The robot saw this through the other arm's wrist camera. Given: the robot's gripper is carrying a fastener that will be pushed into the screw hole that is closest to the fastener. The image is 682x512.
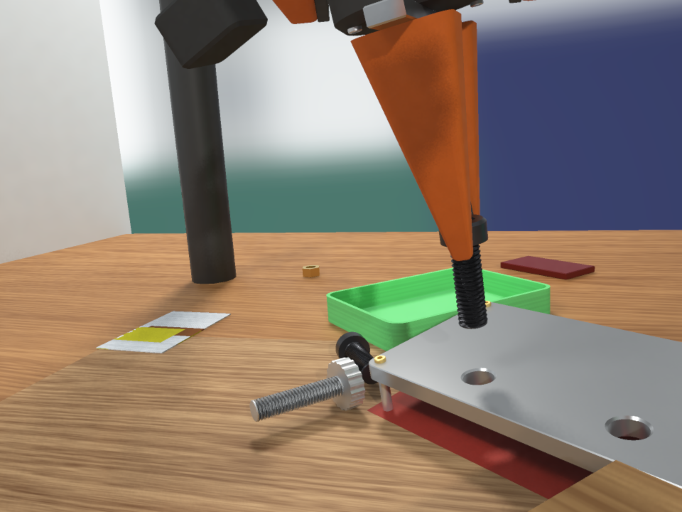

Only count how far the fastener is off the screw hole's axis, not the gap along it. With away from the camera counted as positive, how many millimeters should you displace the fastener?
-3.7 mm

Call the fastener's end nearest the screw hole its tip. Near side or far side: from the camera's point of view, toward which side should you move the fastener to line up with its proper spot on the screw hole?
Near side

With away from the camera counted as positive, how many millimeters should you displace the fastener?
-3.7 mm
